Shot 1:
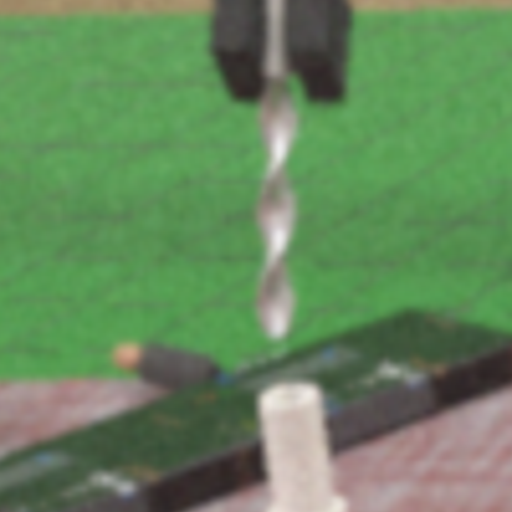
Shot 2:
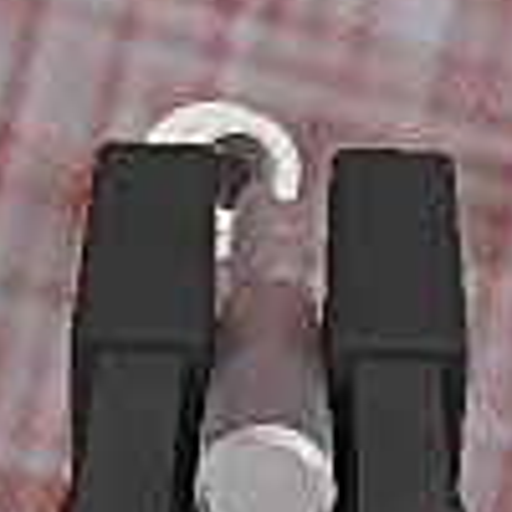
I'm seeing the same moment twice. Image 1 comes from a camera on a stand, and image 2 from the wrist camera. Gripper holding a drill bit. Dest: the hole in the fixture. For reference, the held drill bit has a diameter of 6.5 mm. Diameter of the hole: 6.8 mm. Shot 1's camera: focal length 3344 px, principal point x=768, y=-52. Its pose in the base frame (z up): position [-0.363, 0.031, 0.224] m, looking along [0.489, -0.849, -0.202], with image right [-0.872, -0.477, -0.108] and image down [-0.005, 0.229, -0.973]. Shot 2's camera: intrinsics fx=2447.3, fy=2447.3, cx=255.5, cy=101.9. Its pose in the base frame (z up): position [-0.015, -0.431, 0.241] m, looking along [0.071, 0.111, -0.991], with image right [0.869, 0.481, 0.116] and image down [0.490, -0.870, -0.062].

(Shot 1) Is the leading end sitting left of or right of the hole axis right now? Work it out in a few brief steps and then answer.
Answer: Leading end at x=274, y=333, hole at x=288, y=394
Gap along the axis ≈ 10.3 mm
Pushed straight in, it lands at x=282, y=388
Its miss has a component of 5.3 px left
Scale that way ≈ 5.7 px/mm
Offset = 5.3 / 5.7 = 0.9 mm
=> Left
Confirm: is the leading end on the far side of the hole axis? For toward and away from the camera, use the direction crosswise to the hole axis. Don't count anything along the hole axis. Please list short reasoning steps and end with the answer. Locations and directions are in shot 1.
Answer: Leading end at x=274, y=333, hole at x=288, y=394
Gap along the axis ≈ 10.3 mm
Pushed straight in, it lands at x=282, y=388
Its miss has a component of 7.1 px away from the camera
Scale that way ≈ 1.75 px/mm
Offset = 7.1 / 1.75 = 4.1 mm
=> Yes
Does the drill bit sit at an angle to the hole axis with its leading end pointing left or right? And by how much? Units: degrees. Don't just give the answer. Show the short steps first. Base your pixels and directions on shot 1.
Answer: Leading end at x=274, y=333
50 mm back along its center line: x=278, y=52
If it were straight, that would be at x=235, y=61
The difference has a component of 44.5 px right
At about 5.75 px/mm, that's 44.5 / 5.75 = 7.7 mm
Its back end leans asin(7.7 / 50) = 9° that way, so its leading end points left
=> Left, 9 degrees
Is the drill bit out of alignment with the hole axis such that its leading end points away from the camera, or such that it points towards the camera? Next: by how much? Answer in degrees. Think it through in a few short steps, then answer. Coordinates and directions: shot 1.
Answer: If it were straight, the drill bit would be seen about 73° from end-on
It's seen about 82° from end-on
Its back end leans 82 - 73 = 9° away from the camera, so its leading end points towards the camera
=> Towards, 9 degrees
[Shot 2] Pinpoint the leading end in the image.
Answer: x=273, y=215
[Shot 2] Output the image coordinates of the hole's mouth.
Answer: x=238, y=171
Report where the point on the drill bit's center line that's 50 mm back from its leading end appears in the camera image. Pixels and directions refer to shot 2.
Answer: x=269, y=346
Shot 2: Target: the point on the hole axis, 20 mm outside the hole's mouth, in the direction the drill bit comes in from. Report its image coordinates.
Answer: x=267, y=163
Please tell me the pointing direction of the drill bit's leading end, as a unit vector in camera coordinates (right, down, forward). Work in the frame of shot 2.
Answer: [0.01, -0.11, 0.99]
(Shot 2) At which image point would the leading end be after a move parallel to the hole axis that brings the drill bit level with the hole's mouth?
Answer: x=257, y=217
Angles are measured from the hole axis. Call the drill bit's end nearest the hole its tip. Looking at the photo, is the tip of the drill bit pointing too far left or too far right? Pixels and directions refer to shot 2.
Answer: It's pointing too far right.
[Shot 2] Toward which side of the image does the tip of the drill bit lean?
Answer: Right
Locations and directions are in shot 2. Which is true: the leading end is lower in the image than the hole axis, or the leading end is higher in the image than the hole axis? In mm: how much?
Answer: Lower, 3.8 mm
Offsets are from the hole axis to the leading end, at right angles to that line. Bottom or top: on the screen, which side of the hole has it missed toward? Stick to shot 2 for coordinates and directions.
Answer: bottom
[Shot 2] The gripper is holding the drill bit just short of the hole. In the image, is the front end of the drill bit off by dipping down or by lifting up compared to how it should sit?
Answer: up
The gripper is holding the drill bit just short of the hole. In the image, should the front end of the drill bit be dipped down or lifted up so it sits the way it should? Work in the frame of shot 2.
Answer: down
